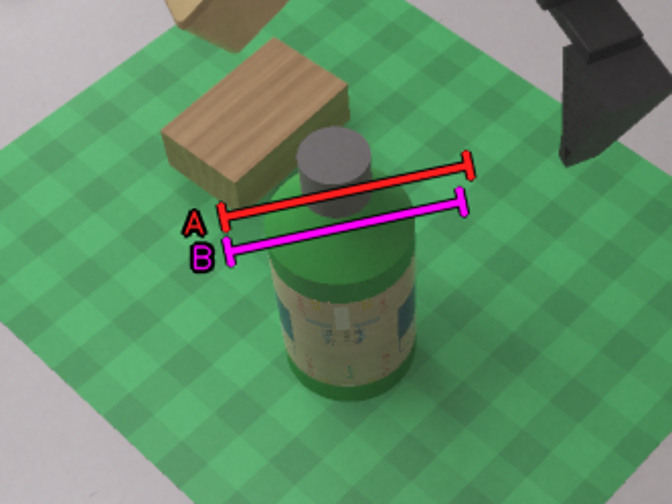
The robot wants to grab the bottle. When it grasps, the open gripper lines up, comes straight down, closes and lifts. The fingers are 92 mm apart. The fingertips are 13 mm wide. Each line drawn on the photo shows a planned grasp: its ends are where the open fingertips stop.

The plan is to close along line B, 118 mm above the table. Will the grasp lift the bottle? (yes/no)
no
